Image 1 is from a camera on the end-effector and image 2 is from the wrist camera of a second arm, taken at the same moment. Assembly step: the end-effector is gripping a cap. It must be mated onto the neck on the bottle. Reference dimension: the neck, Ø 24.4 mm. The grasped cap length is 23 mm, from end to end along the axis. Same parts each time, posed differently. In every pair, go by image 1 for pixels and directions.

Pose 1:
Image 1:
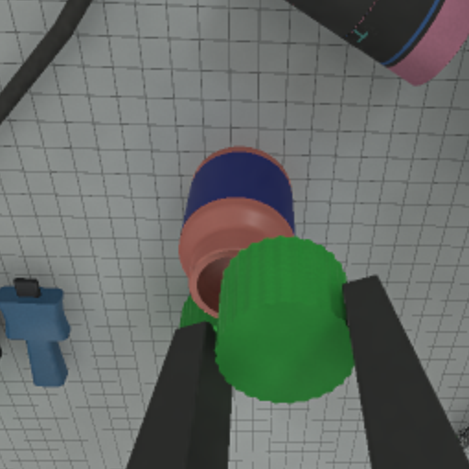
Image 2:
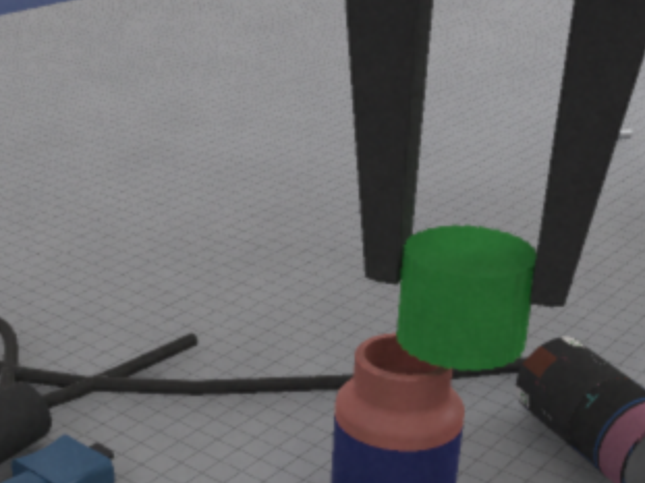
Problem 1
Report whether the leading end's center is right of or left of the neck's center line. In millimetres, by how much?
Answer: Right, 12.3 mm
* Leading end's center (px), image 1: [284, 288]
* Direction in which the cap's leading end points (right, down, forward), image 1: [-0.02, -0.65, 0.76]

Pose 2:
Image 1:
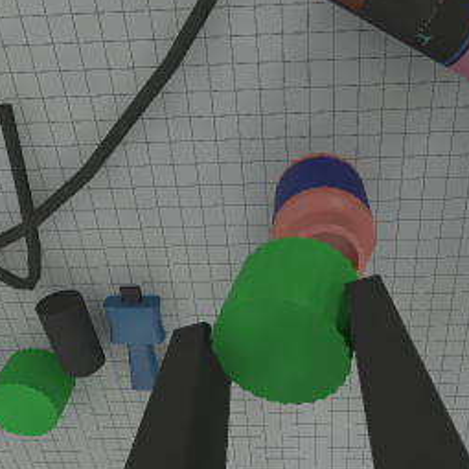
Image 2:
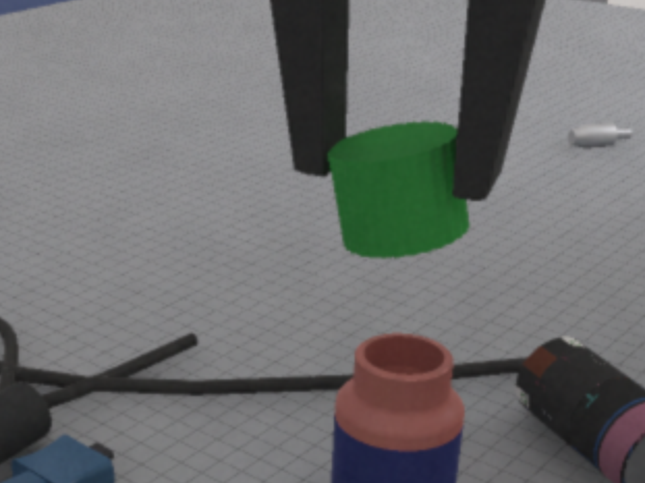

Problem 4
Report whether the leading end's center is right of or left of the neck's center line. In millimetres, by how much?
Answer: Left, 6.9 mm
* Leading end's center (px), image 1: [300, 290]
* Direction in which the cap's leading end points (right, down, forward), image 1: [0.22, -0.62, 0.76]
